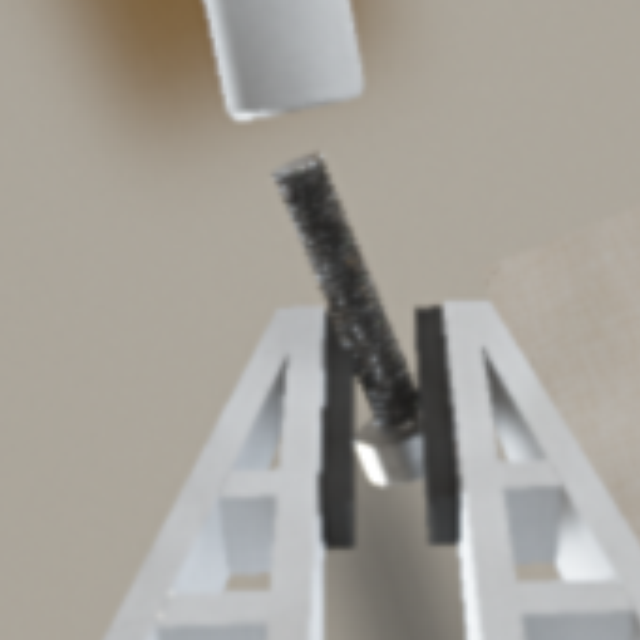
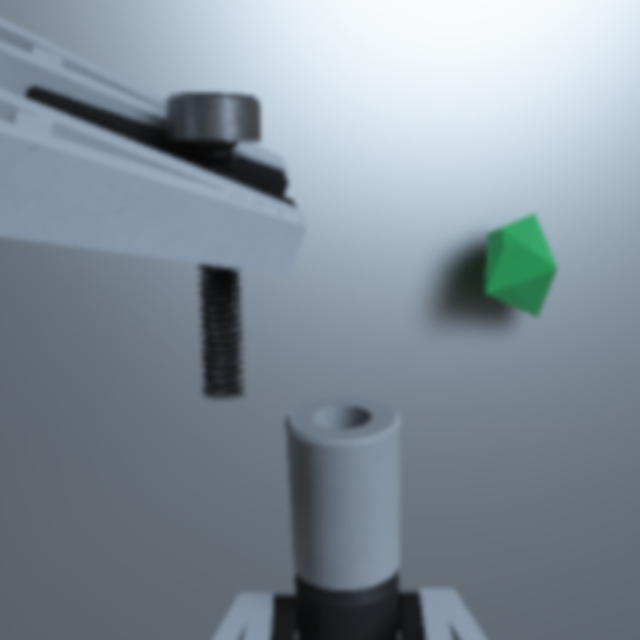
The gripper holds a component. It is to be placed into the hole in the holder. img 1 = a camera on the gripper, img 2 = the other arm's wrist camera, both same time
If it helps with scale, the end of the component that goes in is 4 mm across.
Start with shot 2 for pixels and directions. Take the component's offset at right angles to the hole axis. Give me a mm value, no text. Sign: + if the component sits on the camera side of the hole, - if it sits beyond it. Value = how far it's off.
1
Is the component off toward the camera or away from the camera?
toward the camera
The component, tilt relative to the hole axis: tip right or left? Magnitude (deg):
Left, 2 degrees
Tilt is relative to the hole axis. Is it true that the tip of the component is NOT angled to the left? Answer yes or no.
no
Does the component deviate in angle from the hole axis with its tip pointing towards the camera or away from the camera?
Towards
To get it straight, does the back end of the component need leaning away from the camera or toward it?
Toward the camera
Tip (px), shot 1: [296, 163]
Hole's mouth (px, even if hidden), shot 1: [297, 105]
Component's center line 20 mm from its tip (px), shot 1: [399, 412]
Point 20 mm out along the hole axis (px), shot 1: [345, 351]
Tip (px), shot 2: [223, 395]
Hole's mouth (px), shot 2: [342, 417]
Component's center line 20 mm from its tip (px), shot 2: [215, 151]
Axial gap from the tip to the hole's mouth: 3 mm
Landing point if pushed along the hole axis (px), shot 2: [226, 427]
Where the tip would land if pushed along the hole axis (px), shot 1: [287, 120]
